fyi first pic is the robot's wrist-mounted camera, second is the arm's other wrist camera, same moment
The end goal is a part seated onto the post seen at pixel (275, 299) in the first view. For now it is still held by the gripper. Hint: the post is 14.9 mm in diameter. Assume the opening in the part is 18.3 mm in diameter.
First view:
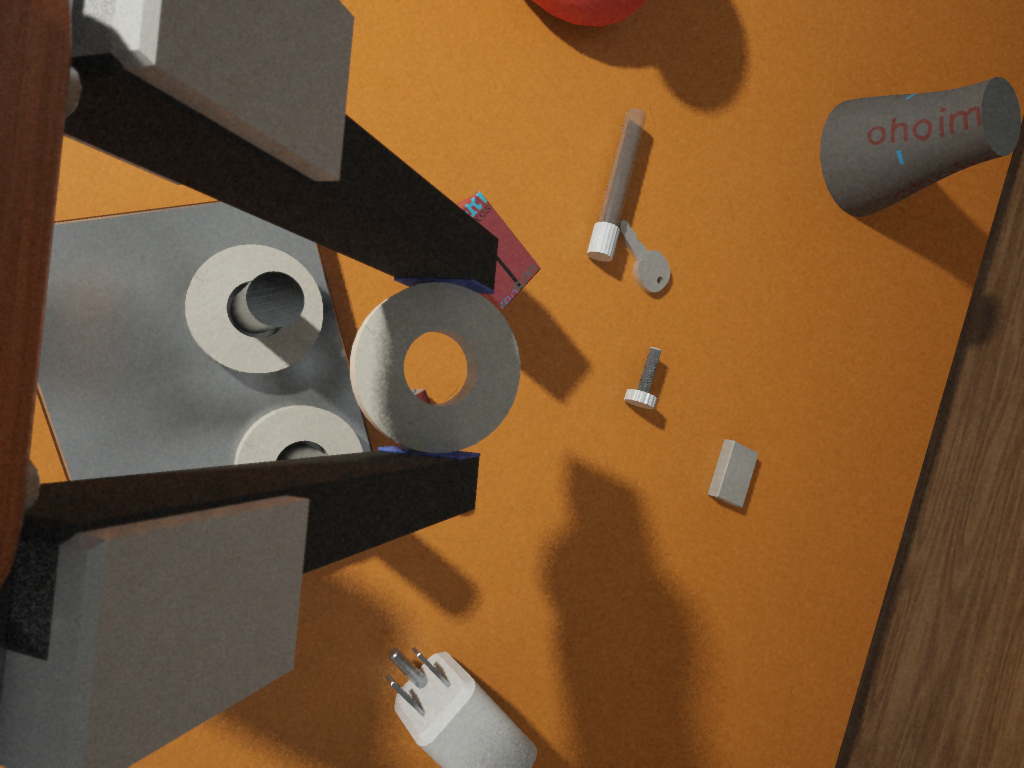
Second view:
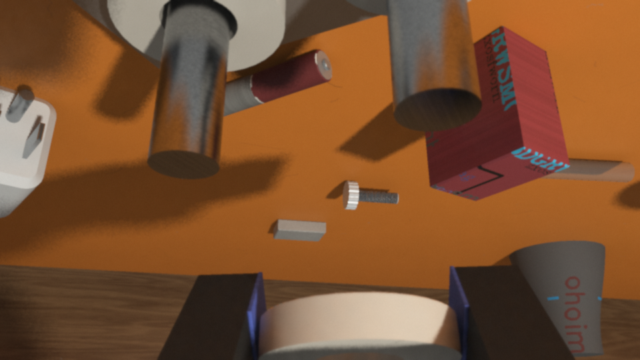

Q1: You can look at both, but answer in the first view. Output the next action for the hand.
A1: Tilt the part's tail end 7° right, pivoting on its leading end. Shift the part 33 mm left and 18 mm up in the image. Then push it straight on.
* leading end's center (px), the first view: [432, 368]
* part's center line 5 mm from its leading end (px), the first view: [437, 368]
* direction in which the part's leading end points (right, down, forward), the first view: [-0.37, -0.01, 0.93]
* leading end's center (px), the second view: [357, 320]
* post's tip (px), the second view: [437, 111]
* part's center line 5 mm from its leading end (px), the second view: [358, 344]
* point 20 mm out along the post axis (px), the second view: [448, 222]
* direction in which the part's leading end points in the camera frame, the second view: [-0.01, -0.87, 0.49]
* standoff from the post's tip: 30 mm
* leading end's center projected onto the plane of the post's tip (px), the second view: [353, 188]
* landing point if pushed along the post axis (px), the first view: [394, 367]
